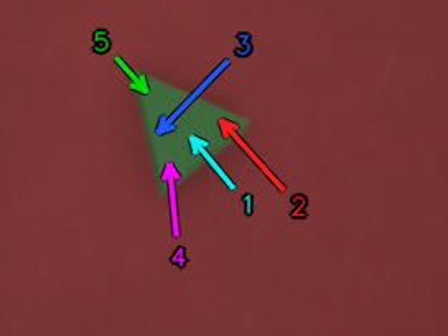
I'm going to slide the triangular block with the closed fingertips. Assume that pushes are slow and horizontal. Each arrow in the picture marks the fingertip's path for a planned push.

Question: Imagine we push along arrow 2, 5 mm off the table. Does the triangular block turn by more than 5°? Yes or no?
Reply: Yes
